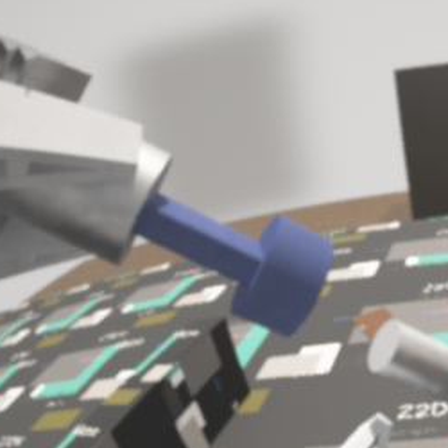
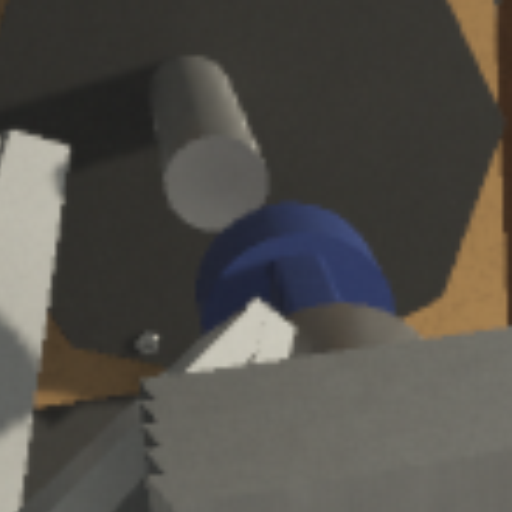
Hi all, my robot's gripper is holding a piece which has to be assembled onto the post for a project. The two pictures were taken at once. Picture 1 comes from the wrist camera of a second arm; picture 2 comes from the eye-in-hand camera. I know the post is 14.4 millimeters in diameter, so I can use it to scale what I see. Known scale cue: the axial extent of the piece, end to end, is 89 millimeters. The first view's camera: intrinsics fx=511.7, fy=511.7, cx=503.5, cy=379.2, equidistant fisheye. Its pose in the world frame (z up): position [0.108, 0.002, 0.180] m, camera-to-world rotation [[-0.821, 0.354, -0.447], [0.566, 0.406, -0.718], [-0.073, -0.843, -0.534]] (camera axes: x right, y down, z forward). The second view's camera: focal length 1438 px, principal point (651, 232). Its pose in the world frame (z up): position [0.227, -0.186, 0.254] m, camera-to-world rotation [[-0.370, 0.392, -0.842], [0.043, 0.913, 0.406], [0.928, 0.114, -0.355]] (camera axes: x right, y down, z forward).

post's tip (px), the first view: (383, 345)
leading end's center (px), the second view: (287, 286)
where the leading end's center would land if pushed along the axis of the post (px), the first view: (404, 335)
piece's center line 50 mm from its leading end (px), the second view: (349, 452)
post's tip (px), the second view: (217, 183)
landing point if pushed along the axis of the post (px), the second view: (264, 226)
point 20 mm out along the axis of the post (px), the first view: (316, 314)

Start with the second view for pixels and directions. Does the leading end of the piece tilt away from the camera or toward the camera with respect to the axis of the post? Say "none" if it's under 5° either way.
none

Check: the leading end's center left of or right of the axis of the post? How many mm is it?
right, 4.4 mm
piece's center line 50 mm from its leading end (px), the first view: (102, 190)
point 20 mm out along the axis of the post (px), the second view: (229, 224)
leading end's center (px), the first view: (307, 288)

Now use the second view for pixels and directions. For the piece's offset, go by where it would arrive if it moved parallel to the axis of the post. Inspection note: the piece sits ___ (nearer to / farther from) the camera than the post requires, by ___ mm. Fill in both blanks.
Farther from, 8.3 mm

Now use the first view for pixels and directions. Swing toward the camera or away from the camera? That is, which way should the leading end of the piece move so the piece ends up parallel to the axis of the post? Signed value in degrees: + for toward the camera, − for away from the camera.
0

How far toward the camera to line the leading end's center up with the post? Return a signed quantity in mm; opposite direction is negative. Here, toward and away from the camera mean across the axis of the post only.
-8.3

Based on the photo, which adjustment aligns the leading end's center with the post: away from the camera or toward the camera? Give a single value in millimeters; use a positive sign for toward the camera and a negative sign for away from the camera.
-8.3

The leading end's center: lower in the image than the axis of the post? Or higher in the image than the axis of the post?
higher
